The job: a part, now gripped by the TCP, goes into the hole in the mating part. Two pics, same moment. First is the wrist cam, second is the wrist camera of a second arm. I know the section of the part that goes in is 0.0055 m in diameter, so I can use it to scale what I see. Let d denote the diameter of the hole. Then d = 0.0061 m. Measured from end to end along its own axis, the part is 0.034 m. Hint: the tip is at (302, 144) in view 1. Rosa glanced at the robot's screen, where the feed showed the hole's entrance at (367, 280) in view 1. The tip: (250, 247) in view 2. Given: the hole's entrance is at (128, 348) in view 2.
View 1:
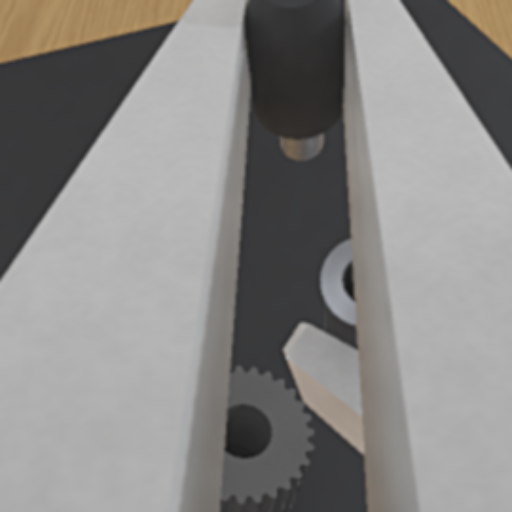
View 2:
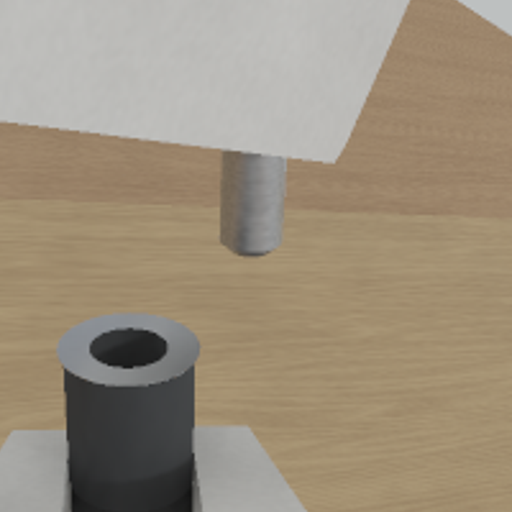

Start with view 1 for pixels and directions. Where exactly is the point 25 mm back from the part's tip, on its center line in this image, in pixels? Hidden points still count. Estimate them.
(294, 31)
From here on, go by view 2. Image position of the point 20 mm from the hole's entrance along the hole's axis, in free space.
(123, 95)
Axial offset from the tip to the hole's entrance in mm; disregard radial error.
0.2 mm
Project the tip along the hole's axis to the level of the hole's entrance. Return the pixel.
(250, 250)
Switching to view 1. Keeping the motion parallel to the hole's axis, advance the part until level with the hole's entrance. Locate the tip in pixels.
(302, 145)
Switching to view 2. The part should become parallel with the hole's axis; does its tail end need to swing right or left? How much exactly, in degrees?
Left, 0.1°
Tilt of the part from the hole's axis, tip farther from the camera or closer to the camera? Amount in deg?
Closer, 1.0°
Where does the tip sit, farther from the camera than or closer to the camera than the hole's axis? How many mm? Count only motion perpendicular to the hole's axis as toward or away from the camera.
Farther, 17.1 mm
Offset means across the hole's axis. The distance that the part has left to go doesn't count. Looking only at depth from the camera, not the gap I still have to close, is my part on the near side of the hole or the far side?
It's on the far side.
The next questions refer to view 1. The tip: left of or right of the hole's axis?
Left
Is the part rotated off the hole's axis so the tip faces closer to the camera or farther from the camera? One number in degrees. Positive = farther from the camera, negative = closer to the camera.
-0.6
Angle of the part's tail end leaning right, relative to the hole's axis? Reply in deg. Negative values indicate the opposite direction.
-0.8
